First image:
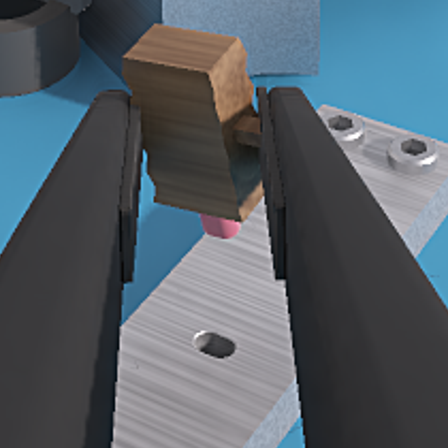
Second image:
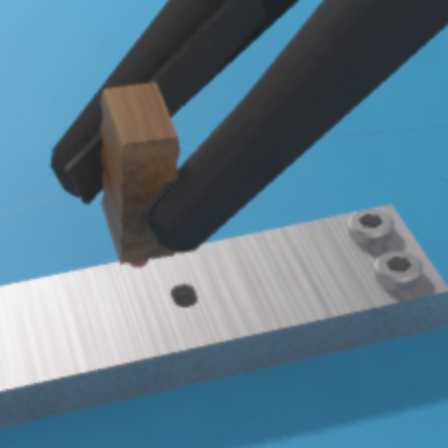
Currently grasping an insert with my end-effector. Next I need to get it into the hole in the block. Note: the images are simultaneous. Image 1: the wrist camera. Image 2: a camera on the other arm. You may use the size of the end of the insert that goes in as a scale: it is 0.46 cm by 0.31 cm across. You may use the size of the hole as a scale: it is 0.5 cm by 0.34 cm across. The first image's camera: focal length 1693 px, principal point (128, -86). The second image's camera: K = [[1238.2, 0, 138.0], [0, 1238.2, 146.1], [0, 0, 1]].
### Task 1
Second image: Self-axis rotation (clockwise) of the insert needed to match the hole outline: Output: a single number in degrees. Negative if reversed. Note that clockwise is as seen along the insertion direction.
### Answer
0.7

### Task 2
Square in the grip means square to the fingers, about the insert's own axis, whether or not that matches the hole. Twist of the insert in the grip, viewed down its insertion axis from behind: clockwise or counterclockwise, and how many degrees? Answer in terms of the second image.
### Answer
Clockwise 31.0°

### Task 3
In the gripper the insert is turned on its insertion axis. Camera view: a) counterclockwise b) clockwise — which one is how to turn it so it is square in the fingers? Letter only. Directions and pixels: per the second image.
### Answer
a

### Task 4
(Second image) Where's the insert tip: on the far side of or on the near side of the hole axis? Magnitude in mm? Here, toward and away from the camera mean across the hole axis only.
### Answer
3.8 mm to the near side

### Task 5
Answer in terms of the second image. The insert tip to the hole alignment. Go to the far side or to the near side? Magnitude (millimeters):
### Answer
3.8 mm to the far side

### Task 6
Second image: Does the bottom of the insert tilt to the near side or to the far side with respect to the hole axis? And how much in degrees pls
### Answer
7.2° to the far side

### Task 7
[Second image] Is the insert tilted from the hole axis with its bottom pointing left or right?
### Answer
left
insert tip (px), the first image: (222, 229)
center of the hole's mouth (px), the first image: (214, 344)
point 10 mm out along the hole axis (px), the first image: (212, 277)
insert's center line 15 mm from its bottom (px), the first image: (198, 125)
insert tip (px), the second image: (136, 257)
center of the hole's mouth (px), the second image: (184, 295)
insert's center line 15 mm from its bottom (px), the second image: (138, 176)
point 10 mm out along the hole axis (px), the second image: (179, 240)
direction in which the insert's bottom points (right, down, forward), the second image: [-0.02, 0.76, 0.65]
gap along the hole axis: 10.9 mm
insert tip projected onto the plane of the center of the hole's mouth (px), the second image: (143, 317)
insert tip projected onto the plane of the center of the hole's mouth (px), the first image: (223, 301)
